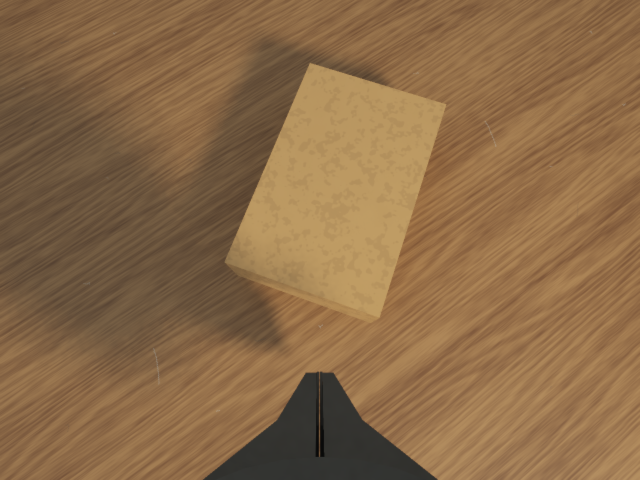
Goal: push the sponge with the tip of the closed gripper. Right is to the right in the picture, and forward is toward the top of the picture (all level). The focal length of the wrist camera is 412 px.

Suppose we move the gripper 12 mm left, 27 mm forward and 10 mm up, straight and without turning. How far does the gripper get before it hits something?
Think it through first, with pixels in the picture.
Path of the gripper's tip: [319, 388] to [288, 316]
Height above the table: 23 mm to 33 mm
Nothing is in the way.
Answer: All the way
